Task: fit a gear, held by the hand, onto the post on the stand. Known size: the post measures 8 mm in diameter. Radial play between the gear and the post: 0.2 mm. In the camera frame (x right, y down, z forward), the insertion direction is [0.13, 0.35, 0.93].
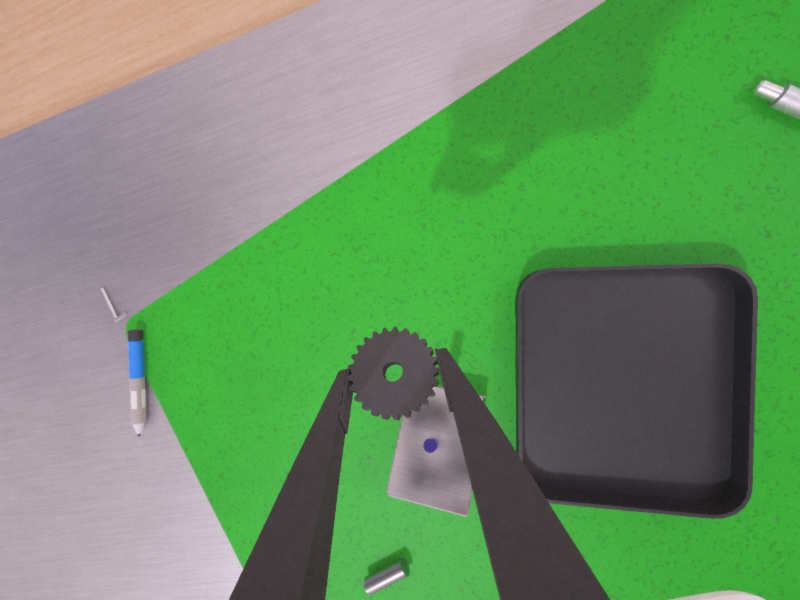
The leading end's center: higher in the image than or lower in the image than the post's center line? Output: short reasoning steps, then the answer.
Leading end at (395, 374), post at (430, 445)
Gap along the axis ≈ 77.5 mm
Pushed straight on, it lands at (412, 394)
Its miss has a component of 51.4 px toward the top of the picture
Scale that way ≈ 1.74 px/mm
Offset = 51.4 / 1.74 = 29.5 mm
Answer: Higher
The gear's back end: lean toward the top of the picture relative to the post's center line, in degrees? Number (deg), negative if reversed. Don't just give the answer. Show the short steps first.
Leading end at (395, 374)
10 mm back along its center line: (391, 370)
If it were straight, that would be at (391, 370)
The difference has a component of 0.1 px toward the top of the picture
At about 2.51 px/mm, that's 0.1 / 2.51 = 0.0 mm
Its back end leans asin(0.0 / 10) = 0° that way
Answer: 0
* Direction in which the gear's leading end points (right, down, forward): [0.13, 0.35, 0.93]
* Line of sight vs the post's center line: 3°
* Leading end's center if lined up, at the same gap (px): (419, 449)
